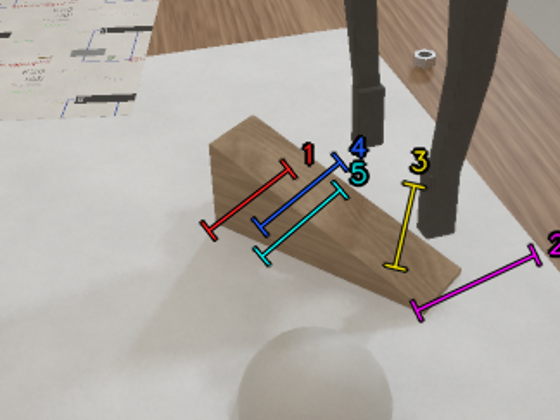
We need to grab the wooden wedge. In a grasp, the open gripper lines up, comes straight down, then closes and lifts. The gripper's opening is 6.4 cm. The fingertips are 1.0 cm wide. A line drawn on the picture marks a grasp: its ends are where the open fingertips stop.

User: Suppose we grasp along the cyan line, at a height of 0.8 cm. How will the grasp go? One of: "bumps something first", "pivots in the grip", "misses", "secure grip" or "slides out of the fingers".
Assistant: secure grip
